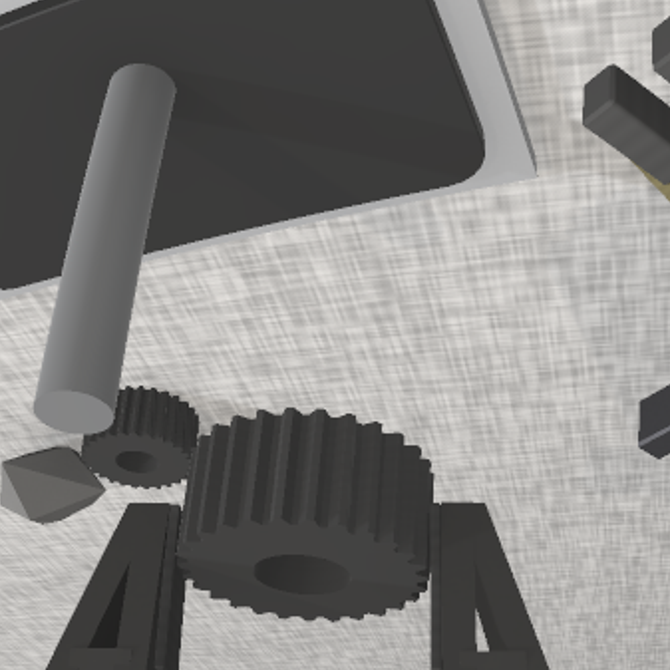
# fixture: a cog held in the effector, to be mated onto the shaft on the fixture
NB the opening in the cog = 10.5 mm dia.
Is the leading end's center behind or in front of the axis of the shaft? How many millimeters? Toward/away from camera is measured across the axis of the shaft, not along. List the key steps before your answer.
Leading end at (311, 471), shaft at (73, 413)
Gap along the axis ≈ 11.6 mm
Pushed straight on, it lands at (317, 383)
Its miss has a component of 58.6 px toward the viewer
Scale that way ≈ 4.45 px/mm
Offset = 58.6 / 4.45 = 13.2 mm
So: In front, 13.2 mm

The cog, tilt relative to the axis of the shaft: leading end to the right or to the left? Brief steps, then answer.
Leading end at (311, 471)
10 mm back along its center line: (304, 554)
If it were straight, that would be at (307, 554)
The difference has a component of 3.1 px to the left
At about 9.33 px/mm, that's 3.1 / 9.33 = 0.3 mm
Its back end leans asin(0.3 / 10) = 2° that way, so its leading end points to the right
So: Right

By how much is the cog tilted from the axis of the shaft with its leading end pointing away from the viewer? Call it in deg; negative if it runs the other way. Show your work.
If it were straight, the cog would be seen about 61° from end-on
It's seen about 62° from end-on
Its back end leans 62 - 61 = 1° away from the viewer, so its leading end points toward the viewer
So: -1

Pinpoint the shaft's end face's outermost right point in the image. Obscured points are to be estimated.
(114, 417)

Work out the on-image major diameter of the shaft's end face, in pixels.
82 px

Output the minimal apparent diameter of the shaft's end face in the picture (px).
42 px

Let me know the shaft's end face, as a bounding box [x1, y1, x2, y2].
[33, 390, 113, 434]

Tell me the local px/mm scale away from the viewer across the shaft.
4.2

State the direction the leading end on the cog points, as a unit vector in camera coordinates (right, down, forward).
[0.04, -0.90, 0.43]

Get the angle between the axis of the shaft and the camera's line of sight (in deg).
60°
